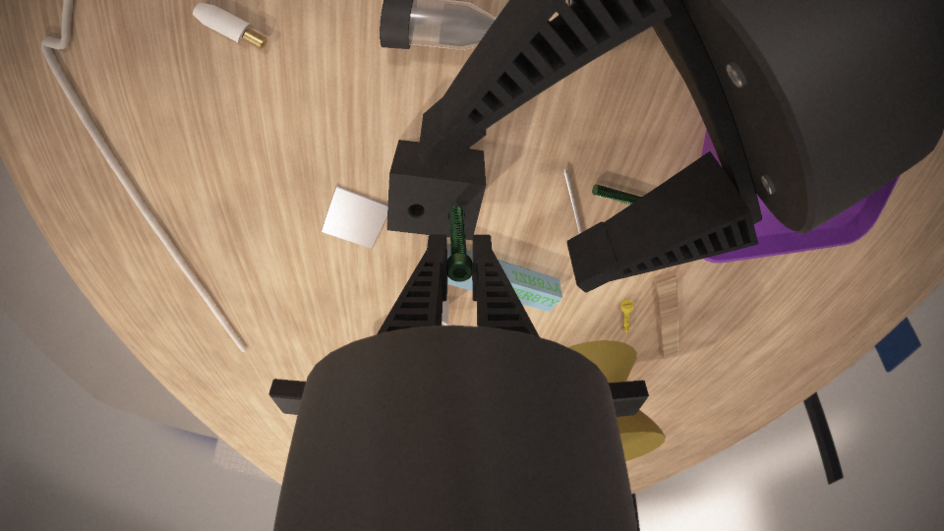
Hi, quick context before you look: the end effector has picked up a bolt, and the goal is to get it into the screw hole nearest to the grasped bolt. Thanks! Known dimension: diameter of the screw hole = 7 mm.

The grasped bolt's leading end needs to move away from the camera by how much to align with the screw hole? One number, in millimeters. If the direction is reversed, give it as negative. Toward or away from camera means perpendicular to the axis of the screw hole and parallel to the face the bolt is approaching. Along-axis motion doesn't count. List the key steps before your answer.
Tip at (456, 211), screw hole at (457, 216)
Gap along the axis ≈ 2.8 mm
Pushed straight in, it lands at (456, 207)
Its miss has a component of 8.9 px towards the camera
Scale that way ≈ 1.73 px/mm
Offset = 8.9 / 1.73 = 5.1 mm
Answer: 5.1
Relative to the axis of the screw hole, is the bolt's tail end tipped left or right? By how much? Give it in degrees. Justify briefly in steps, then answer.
Tip at (456, 211)
30 mm back along its center line: (458, 252)
If it were straight, that would be at (455, 261)
The difference has a component of 3.3 px right
At about 2.66 px/mm, that's 3.3 / 2.66 = 1.2 mm
Its tail end leans asin(1.2 / 30) = 2° that way, so its tip points left
Answer: right, 2°
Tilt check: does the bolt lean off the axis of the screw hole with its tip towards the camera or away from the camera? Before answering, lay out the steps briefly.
If it were straight, the bolt would be seen about 40° from end-on
It's seen about 31° from end-on
Its tail end leans 40 - 31 = 9° towards the camera, so its tip points away from the camera
Answer: away
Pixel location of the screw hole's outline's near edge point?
(457, 210)
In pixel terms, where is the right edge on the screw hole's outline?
(465, 216)
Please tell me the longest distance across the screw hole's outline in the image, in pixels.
16 px
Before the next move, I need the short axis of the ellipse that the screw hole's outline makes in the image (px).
12 px
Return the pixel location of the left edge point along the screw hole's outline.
(449, 215)
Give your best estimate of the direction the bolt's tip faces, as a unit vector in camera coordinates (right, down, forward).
[-0.05, -0.64, 0.77]
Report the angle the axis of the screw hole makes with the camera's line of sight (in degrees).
40°
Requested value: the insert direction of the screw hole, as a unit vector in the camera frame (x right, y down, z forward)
[0.00, -0.75, 0.66]
